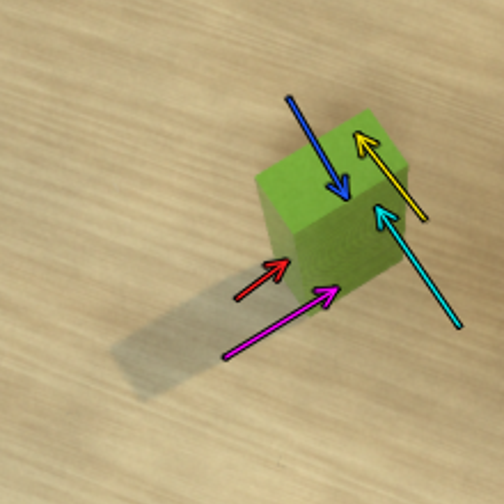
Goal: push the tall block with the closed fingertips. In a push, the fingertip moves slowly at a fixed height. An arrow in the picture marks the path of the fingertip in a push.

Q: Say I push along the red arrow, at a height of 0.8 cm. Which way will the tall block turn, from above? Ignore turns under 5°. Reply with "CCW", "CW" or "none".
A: CW
